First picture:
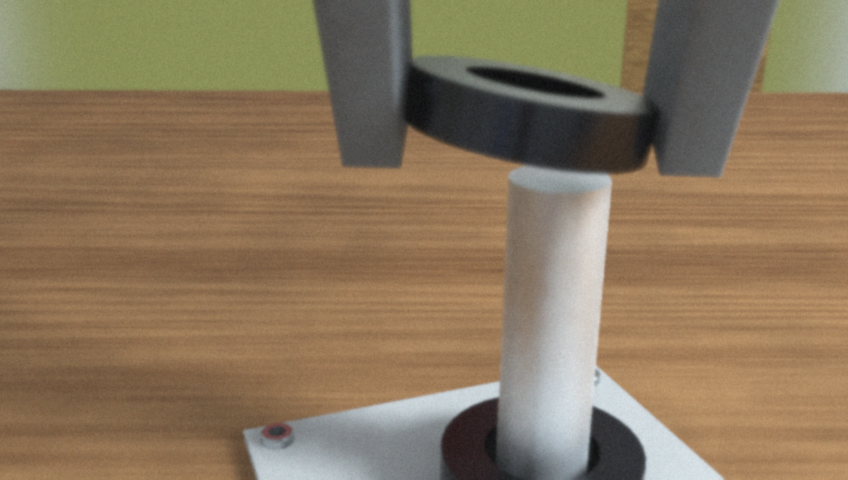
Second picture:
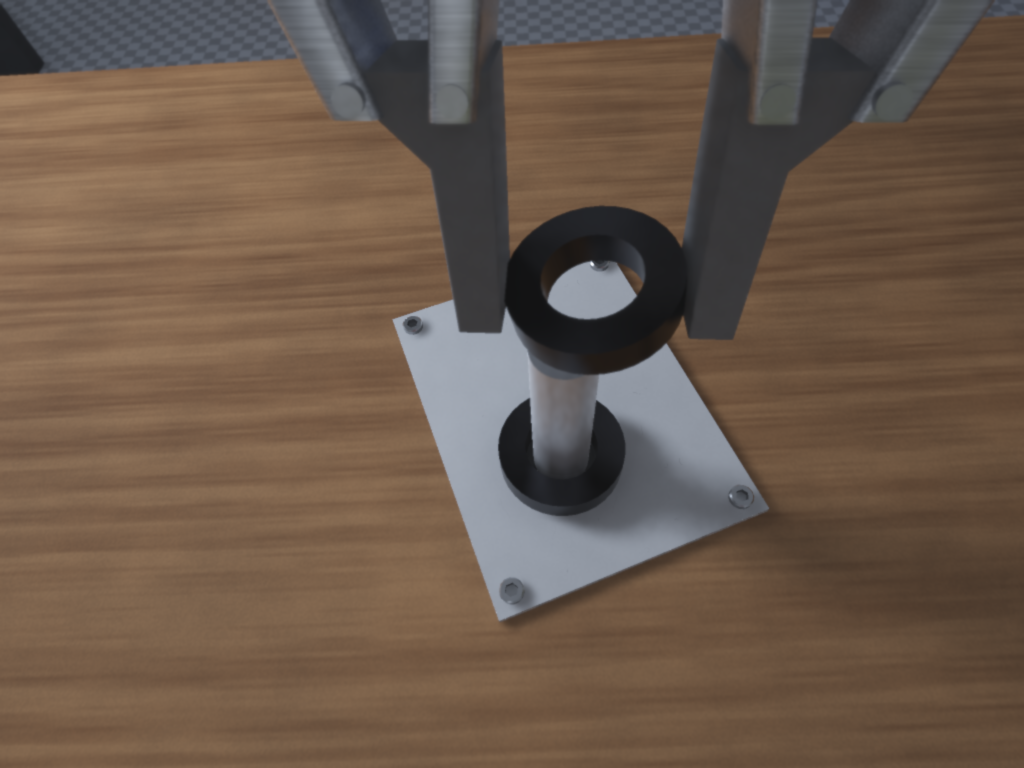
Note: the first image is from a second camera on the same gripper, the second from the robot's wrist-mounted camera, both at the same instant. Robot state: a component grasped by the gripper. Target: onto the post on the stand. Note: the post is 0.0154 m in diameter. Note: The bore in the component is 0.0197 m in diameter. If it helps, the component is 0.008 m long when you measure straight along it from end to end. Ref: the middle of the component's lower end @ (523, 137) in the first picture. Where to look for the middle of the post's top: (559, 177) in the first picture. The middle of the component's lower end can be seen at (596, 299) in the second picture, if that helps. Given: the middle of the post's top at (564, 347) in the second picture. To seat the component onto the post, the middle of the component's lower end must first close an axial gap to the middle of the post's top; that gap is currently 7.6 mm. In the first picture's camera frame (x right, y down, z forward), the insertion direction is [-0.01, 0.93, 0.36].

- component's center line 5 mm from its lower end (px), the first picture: (530, 103)
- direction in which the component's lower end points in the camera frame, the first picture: [-0.17, 0.93, 0.32]
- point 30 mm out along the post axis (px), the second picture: (568, 246)
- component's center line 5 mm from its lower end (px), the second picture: (593, 284)
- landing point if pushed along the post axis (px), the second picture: (593, 322)
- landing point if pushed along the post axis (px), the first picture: (520, 189)

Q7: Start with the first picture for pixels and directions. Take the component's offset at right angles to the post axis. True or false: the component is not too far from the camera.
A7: True

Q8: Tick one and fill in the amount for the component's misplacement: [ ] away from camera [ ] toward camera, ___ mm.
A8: Toward camera, 7 mm

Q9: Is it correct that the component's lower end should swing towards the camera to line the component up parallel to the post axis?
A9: no

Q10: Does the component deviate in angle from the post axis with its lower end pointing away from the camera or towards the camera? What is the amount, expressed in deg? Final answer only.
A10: 3° towards

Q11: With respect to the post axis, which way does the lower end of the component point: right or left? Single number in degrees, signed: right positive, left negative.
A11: -9

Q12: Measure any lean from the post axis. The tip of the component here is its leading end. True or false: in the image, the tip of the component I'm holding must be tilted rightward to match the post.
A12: True
